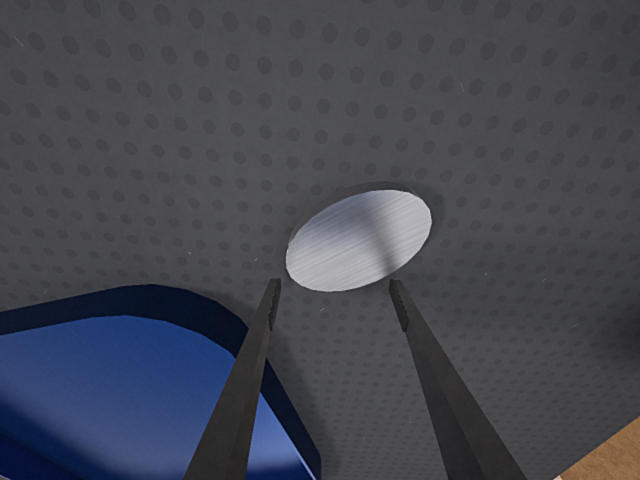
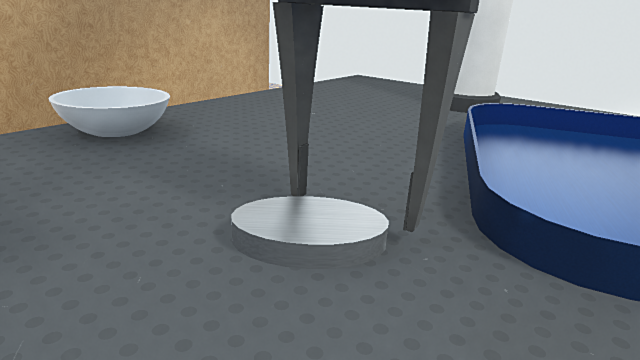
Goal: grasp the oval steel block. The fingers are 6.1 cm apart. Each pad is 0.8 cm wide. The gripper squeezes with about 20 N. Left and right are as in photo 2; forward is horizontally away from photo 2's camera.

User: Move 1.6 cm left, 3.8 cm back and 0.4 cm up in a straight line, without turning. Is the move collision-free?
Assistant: No
